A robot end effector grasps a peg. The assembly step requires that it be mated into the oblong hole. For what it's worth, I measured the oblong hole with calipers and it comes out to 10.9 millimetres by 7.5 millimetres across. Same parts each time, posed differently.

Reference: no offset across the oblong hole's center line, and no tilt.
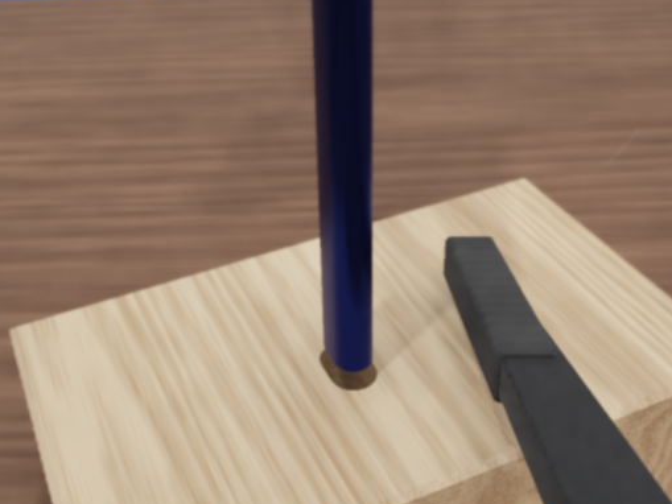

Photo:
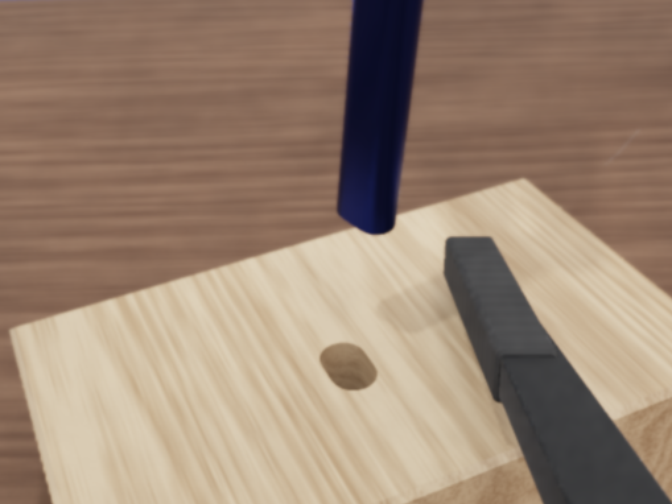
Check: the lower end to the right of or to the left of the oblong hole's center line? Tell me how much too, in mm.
right, 2.9 mm
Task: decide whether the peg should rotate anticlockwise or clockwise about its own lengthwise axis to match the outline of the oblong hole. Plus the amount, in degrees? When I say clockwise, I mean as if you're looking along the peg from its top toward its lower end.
clockwise, 20 degrees
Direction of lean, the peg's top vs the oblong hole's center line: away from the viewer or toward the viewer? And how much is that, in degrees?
toward, 5 degrees
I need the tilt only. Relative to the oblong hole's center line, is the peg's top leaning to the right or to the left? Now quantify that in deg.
right, 5 degrees
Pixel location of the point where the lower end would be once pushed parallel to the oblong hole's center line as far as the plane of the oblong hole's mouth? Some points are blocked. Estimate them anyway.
(366, 347)

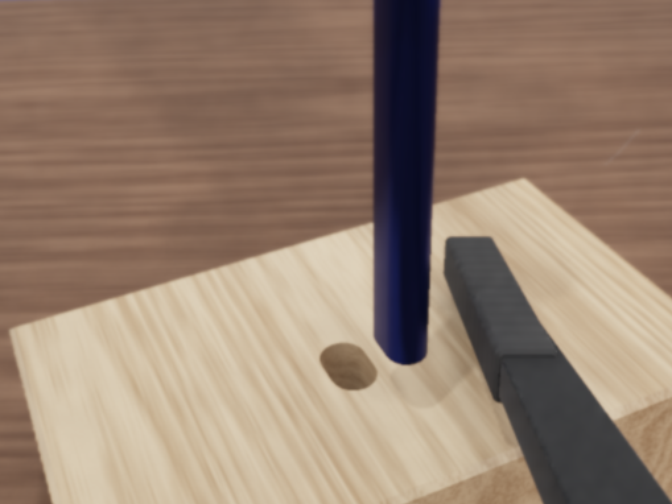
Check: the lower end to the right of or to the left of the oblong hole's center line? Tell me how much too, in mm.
right, 7.7 mm
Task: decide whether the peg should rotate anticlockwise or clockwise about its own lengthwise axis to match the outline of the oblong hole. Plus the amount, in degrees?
anticlockwise, 1 degree
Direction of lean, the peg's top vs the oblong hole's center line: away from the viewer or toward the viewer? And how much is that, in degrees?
0 degrees
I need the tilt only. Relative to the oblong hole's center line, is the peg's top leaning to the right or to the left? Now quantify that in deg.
0 degrees
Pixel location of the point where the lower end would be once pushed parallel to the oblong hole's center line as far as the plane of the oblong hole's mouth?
(398, 402)
